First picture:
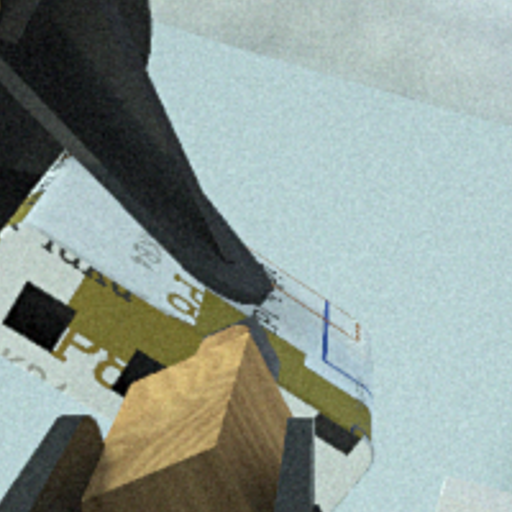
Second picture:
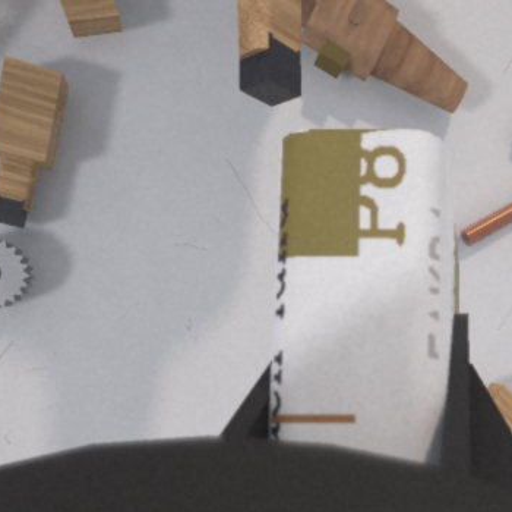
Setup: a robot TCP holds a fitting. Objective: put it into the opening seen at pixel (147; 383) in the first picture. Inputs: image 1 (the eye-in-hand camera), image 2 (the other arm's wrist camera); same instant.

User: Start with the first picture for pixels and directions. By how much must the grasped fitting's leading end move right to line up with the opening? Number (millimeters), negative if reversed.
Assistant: -11.9
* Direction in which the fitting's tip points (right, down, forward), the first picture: [0.04, -0.48, 0.88]
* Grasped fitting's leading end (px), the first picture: [242, 349]
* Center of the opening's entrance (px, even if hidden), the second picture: [398, 213]
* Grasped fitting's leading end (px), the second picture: [270, 94]

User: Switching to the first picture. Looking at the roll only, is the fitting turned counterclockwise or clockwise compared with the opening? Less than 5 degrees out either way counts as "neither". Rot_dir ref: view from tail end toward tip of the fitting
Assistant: Clockwise

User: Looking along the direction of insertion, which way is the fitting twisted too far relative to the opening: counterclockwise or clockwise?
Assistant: clockwise

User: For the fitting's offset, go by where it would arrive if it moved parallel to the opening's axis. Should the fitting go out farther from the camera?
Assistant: Yes

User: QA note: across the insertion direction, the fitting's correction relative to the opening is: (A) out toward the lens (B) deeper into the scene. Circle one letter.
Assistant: B
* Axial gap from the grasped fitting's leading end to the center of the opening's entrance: 24.3 mm
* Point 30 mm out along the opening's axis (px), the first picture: [114, 479]
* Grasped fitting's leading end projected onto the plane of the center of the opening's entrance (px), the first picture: [255, 282]
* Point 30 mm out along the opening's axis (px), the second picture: [401, 49]

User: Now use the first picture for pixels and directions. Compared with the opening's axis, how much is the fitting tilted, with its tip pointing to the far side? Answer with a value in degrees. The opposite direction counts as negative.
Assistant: 2.9

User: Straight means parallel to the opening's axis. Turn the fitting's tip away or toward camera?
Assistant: toward
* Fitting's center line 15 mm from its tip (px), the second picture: [269, 14]
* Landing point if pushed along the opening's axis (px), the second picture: [265, 223]

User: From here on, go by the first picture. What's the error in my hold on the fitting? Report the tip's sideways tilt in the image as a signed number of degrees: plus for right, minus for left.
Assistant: 2.5°

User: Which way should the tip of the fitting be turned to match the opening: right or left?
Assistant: Left

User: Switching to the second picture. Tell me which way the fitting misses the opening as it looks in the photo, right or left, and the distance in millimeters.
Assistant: Left, 22.5 millimeters

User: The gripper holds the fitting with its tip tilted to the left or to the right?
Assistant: The tip is tilted to the right.

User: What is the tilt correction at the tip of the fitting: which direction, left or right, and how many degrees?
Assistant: Left, 2.7°
